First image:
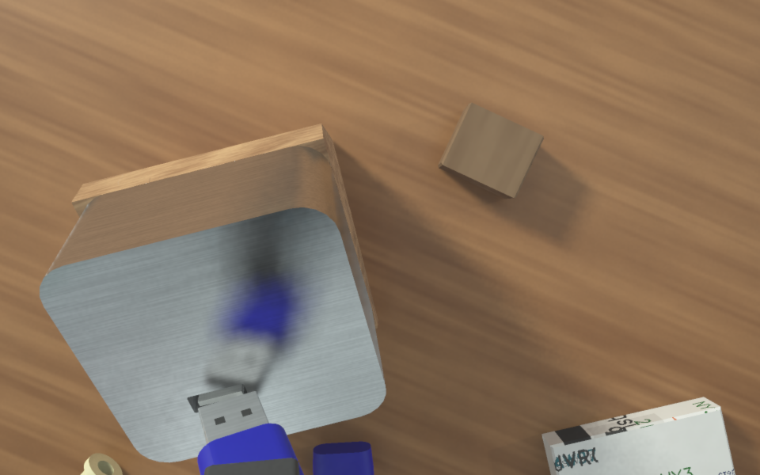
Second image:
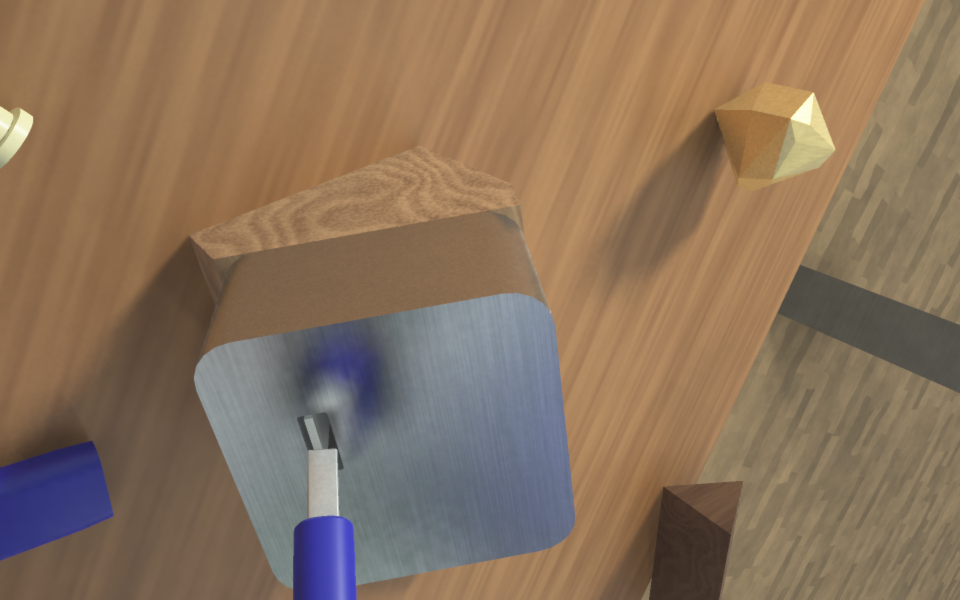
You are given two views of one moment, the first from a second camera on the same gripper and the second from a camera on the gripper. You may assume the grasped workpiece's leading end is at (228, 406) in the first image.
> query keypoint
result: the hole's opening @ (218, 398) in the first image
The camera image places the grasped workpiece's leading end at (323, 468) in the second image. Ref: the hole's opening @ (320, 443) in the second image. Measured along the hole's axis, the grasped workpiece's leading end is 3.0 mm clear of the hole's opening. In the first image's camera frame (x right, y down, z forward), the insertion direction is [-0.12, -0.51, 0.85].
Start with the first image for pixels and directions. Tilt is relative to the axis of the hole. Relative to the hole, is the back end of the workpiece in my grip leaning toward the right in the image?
Yes

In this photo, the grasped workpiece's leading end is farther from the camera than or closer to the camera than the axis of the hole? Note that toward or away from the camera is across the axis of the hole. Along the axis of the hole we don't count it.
closer

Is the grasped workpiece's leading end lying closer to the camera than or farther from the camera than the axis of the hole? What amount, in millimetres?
closer, 1 mm

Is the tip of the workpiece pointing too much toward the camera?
No

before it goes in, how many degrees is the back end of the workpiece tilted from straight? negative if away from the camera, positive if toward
+7°

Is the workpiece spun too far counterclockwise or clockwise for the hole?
Clockwise
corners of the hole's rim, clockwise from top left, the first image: (186, 397), (243, 383), (250, 399), (194, 413)
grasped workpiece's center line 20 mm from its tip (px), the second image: (325, 593)
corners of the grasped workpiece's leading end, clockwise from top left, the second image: (307, 449), (337, 447), (338, 485), (310, 487)
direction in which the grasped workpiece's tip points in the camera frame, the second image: [-0.14, -0.75, 0.65]
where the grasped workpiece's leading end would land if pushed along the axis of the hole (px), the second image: (324, 454)
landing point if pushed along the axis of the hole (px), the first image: (229, 395)
